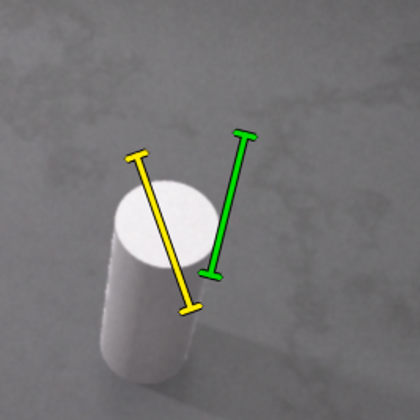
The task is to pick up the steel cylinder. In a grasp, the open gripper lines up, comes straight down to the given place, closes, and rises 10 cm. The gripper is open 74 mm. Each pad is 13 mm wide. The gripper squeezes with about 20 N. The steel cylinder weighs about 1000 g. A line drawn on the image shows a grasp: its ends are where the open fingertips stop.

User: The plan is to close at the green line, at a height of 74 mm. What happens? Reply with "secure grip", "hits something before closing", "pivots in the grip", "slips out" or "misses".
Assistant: hits something before closing
